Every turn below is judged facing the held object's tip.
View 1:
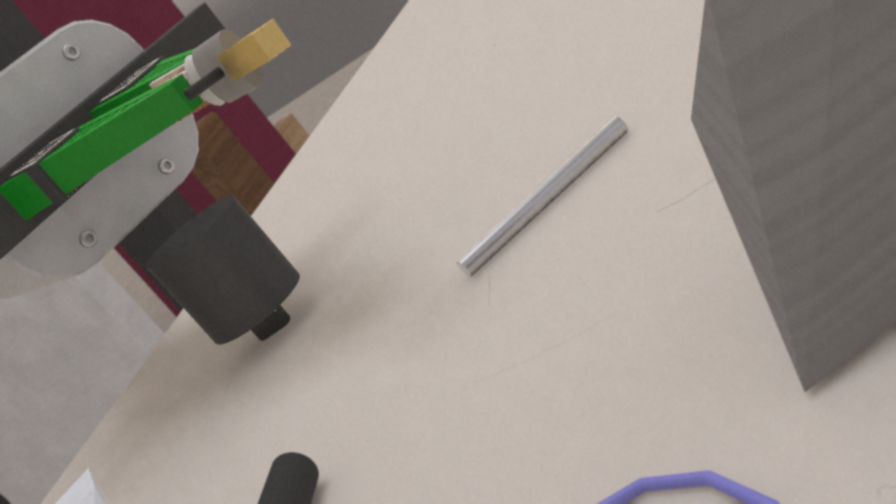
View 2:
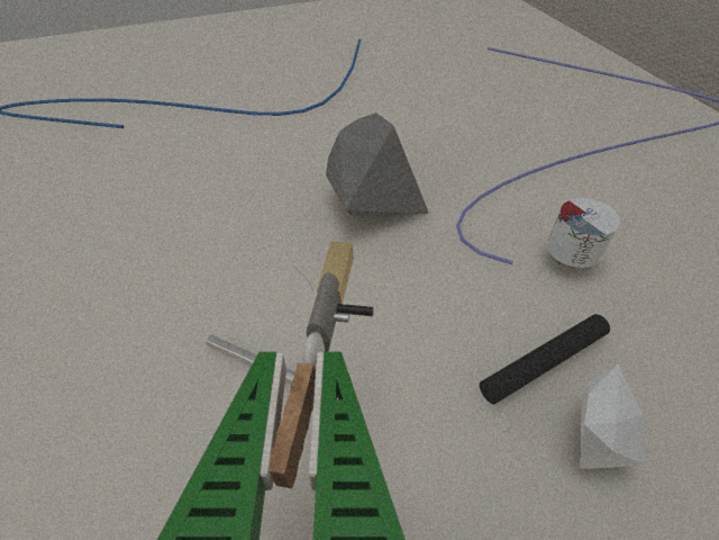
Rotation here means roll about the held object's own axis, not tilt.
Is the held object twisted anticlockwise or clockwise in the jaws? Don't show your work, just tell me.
Clockwise
